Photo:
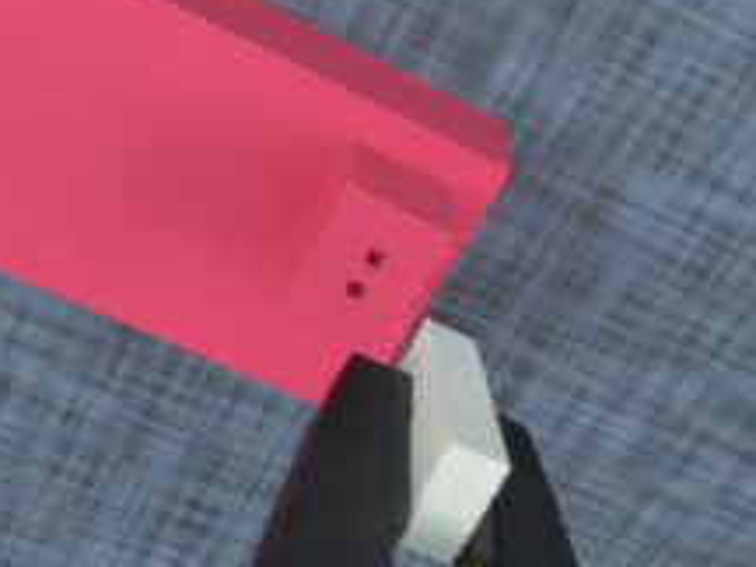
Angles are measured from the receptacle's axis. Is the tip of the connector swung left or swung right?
It's swung left.
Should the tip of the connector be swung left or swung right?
It should be swung right.
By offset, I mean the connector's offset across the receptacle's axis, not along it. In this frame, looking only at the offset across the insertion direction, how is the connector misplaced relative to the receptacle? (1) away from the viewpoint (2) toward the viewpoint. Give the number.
1
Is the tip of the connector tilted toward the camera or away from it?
away
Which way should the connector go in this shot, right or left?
It should go left.
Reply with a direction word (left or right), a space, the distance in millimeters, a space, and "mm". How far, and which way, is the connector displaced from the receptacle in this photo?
right 7.0 mm
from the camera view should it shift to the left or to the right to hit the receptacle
to the left
